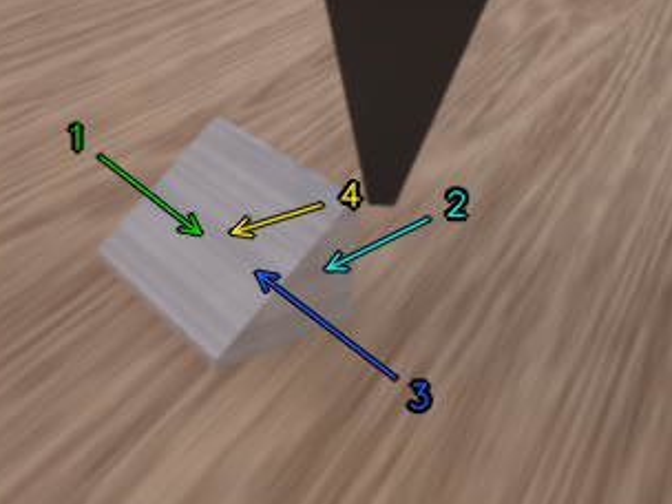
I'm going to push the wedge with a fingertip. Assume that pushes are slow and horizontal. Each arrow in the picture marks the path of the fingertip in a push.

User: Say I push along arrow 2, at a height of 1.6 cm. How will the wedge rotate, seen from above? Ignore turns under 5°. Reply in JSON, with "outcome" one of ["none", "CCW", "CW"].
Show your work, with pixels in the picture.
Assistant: The push goes from (428, 219) to (327, 268).
In the picture, it goes mostly left.
The center of mass is at (236, 242). Projected to the push's height, it's at (236, 224).
The push's line passes below the center of mass.
Pushing left, below the center of mass, turns it clockwise.
Answer: {"outcome": "CW"}
